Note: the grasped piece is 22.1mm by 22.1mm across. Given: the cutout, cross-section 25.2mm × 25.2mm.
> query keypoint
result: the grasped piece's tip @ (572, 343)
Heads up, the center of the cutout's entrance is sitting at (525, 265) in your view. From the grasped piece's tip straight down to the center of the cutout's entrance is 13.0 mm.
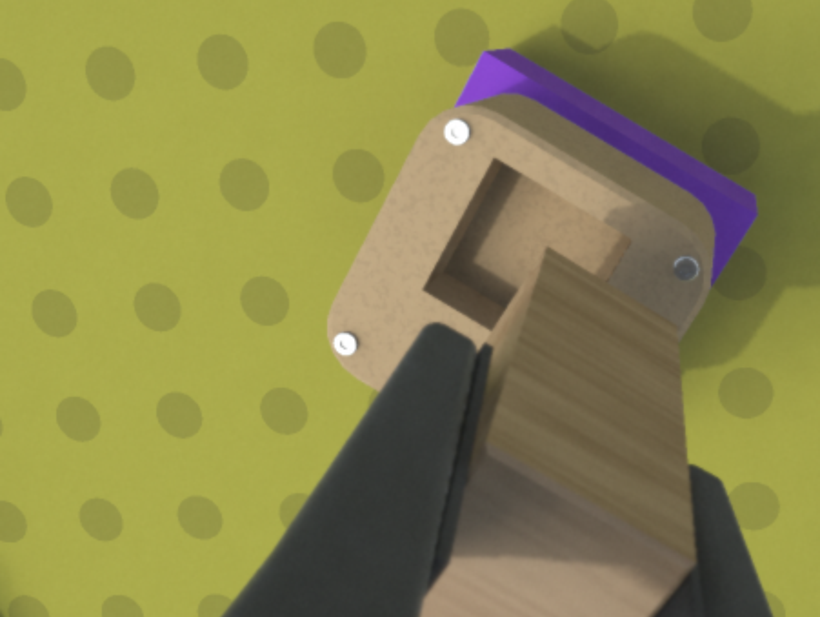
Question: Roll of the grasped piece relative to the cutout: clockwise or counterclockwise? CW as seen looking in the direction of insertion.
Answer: Clockwise
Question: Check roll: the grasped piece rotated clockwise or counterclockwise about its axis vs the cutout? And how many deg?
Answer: Clockwise, 3 degrees
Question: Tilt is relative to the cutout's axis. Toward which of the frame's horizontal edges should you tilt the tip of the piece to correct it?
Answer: Toward the bottom edge
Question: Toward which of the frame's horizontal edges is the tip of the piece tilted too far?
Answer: Toward the top edge
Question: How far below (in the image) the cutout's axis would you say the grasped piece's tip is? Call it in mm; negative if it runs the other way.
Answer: +8.5
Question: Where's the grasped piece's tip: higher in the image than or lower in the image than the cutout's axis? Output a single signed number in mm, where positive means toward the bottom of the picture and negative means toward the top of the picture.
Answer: +8.5
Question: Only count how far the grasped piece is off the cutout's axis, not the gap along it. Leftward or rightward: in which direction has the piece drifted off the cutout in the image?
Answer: Rightward
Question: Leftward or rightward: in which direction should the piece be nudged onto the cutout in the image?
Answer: Leftward
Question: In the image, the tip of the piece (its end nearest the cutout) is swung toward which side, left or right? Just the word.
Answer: left
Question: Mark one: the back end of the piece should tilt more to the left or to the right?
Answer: left
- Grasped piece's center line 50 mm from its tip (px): (538, 536)
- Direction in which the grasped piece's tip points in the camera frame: [0.06, -0.33, 0.94]
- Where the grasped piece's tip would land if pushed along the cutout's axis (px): (584, 319)
